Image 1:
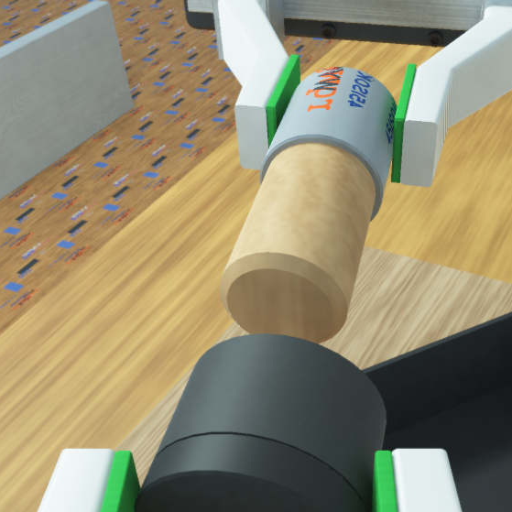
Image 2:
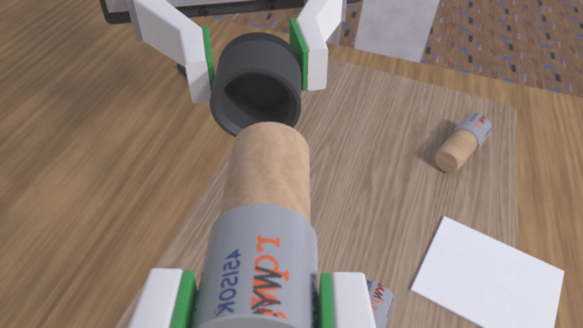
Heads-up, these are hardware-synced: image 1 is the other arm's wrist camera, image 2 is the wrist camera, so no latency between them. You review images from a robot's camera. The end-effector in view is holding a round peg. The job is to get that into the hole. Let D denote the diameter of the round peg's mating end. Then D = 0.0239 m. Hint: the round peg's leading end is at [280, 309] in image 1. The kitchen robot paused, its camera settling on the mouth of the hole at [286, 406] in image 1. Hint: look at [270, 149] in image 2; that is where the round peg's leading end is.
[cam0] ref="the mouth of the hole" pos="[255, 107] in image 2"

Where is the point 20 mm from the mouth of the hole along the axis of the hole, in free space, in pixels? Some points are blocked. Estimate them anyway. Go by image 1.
[312, 319]
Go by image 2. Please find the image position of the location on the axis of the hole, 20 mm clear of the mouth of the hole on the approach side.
[251, 146]
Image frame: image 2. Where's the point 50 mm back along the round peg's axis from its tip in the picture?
[259, 285]
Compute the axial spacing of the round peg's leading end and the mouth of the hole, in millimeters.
21.5 mm
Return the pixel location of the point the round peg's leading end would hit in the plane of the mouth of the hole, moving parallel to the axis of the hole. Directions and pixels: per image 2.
[273, 108]
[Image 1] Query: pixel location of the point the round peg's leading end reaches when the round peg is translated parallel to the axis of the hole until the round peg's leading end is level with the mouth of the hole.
[248, 400]
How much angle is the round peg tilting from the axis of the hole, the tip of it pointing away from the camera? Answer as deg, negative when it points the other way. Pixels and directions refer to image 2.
3
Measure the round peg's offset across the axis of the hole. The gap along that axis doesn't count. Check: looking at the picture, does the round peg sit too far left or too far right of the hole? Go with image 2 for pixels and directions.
Too far right
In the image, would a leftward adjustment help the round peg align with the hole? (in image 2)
Yes
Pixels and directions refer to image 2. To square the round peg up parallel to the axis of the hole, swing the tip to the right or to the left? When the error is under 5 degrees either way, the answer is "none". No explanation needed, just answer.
none
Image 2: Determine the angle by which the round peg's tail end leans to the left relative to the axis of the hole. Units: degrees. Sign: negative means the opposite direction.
1
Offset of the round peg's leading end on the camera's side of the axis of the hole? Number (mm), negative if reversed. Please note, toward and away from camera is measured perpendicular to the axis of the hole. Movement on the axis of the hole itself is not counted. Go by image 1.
-1.6
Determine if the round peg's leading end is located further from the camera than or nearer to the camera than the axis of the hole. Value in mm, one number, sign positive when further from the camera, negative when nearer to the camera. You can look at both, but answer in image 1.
1.6
